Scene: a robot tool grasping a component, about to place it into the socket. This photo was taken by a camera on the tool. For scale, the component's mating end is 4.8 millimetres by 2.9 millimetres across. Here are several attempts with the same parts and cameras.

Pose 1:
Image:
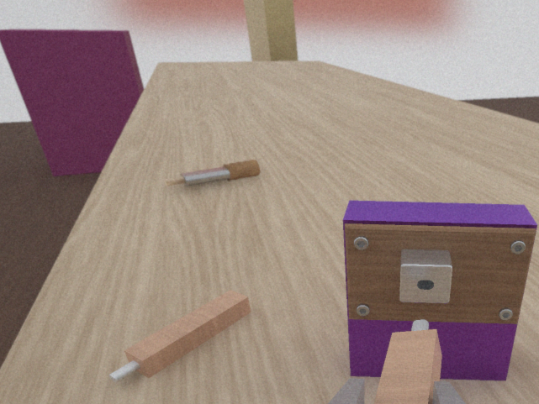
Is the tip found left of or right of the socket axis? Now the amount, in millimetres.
left, 2 mm

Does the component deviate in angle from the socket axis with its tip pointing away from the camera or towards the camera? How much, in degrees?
away, 1°

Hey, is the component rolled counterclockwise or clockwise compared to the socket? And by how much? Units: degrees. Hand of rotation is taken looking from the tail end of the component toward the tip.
counterclockwise, 13°

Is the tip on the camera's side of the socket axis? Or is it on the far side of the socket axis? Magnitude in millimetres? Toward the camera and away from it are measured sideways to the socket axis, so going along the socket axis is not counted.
far side, 4 mm
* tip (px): [420, 323]

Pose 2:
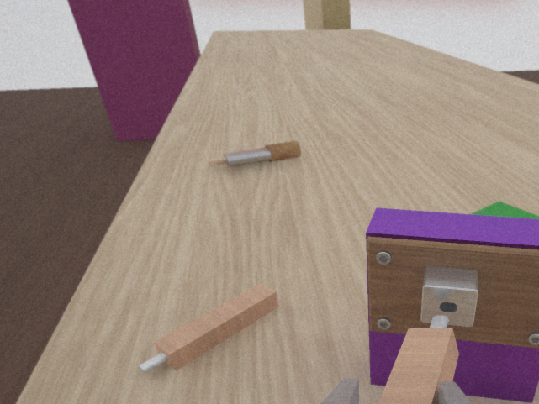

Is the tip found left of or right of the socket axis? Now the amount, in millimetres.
left, 2 mm

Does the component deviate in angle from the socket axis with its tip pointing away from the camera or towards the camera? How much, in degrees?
0°

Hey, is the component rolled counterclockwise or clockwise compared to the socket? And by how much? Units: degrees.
counterclockwise, 16°

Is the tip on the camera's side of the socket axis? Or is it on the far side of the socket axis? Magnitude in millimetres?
0 mm
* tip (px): [440, 319]

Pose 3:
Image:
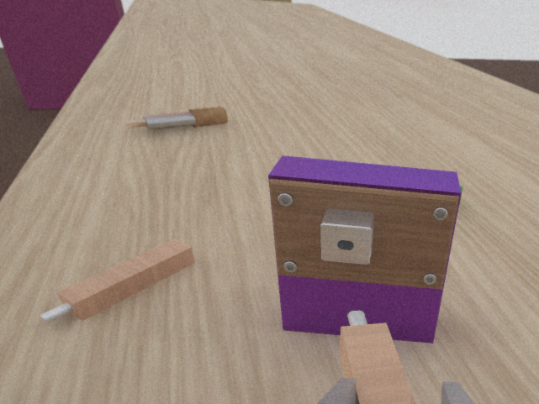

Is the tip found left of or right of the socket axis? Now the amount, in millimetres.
right, 7 mm

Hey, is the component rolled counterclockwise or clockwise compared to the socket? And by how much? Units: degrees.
clockwise, 3°

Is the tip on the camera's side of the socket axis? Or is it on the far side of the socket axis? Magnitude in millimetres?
far side, 7 mm
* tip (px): [355, 314]

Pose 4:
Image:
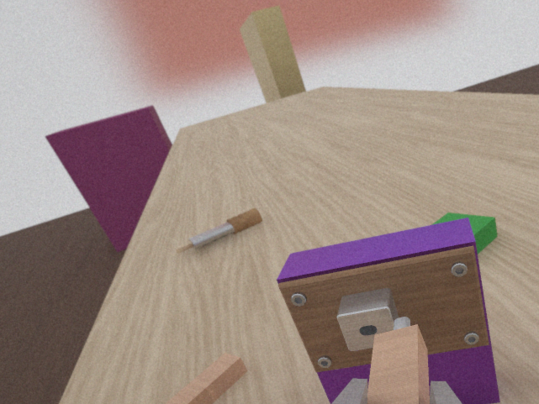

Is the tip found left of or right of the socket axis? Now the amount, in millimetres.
right, 10 mm

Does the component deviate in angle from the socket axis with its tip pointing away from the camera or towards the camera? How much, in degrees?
towards, 1°

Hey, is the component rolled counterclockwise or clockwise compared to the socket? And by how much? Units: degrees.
counterclockwise, 6°

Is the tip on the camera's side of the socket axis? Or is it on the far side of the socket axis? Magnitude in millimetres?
camera's side, 5 mm
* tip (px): [402, 321]

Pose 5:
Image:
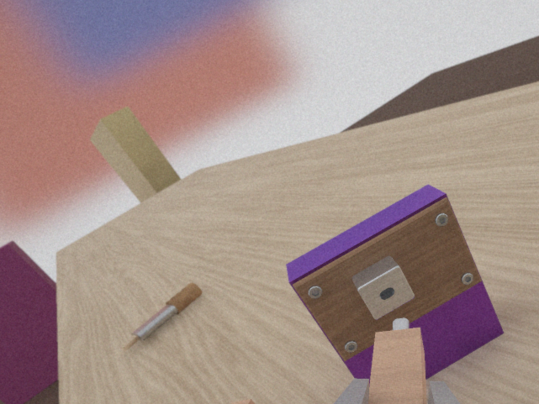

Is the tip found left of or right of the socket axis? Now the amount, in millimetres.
left, 2 mm

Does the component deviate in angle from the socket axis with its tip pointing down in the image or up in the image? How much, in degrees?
up, 8°

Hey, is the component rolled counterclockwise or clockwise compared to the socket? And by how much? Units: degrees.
clockwise, 16°

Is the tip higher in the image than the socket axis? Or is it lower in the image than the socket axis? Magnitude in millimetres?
0 mm
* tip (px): [400, 322]

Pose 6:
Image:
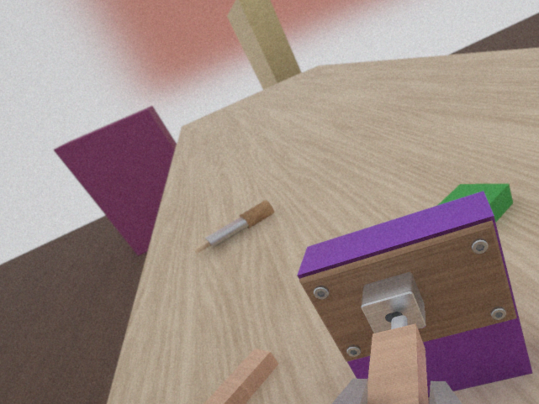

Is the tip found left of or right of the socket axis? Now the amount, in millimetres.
right, 2 mm

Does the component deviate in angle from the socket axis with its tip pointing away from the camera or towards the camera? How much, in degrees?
away, 2°

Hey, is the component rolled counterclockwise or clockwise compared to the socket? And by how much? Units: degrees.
clockwise, 2°

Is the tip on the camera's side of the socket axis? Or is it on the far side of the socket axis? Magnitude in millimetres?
camera's side, 1 mm
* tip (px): [399, 319]
